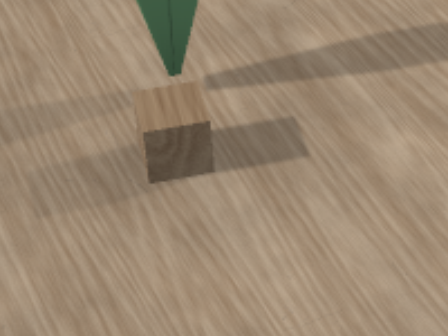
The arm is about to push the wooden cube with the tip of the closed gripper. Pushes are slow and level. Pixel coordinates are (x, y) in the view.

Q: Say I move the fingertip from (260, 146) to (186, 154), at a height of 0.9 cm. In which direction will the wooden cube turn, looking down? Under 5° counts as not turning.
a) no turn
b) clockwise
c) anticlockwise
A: b

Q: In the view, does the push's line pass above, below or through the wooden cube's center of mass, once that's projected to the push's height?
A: Below it

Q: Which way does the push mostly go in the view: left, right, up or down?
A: left
